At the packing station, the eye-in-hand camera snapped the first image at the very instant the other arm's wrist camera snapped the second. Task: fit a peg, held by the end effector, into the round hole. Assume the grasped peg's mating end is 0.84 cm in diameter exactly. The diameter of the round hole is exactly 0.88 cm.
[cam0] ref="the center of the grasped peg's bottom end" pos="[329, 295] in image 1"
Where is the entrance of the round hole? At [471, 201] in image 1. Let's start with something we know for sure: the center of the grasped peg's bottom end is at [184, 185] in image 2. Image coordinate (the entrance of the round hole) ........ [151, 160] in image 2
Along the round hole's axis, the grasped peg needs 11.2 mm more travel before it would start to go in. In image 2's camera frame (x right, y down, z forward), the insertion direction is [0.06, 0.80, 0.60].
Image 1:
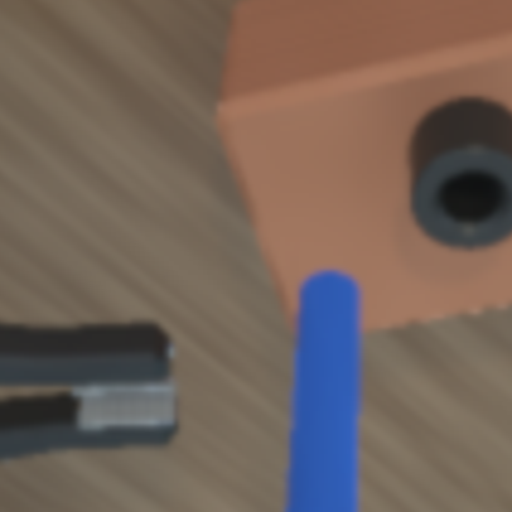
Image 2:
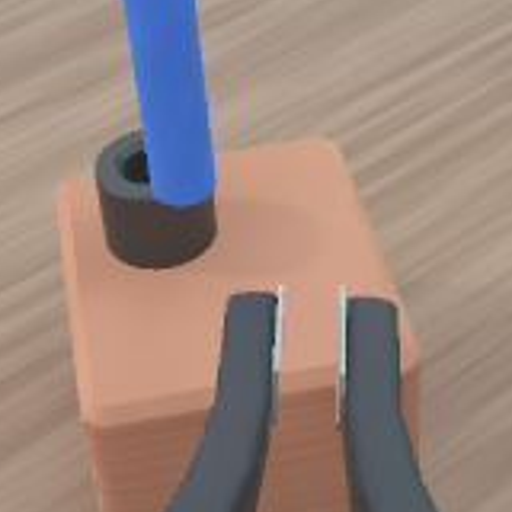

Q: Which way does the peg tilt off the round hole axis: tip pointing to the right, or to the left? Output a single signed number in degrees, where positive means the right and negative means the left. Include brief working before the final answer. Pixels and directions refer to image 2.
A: Tip at [184, 185]
20 mm back along its center line: [166, 56]
If it were straight, that would be at [169, 56]
The difference has a component of 2.3 px to the left
At about 8.31 px/mm, that's 2.3 / 8.31 = 0.3 mm
Its back end leans asin(0.3 / 20) = 1° that way, so its tip points to the right
Answer: 1
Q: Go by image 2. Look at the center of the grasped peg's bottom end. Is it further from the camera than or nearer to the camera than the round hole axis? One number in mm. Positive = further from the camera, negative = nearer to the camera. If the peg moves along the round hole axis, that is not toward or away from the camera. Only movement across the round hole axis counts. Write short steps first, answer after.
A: Image 2: tip at [184, 185], round hole at [151, 160]
Image 1: tip at [329, 295], round hole at [471, 201]
Let g be the gap along the axis, d the offset away from image 2's camera, and s the offset to the right in image 2
s ≈ 4.0 mm
In image 2 it looks -3.7 mm out along the axis: 0.79 g + 0.61 d - 0.01 s = -3.7
In image 1 it looks -20.2 mm across the axis (right is positive): 1.0 d + 0.07 s = -20.2
Solving: g = 11.2 mm, d = -20.5 mm
Answer: -20.5
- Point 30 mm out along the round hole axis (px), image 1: [481, 340]
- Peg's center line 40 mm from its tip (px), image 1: [322, 499]
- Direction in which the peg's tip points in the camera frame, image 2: [0.08, 0.80, 0.59]
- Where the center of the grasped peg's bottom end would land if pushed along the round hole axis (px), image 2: [192, 250]
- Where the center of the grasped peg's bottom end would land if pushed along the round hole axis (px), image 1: [331, 247]
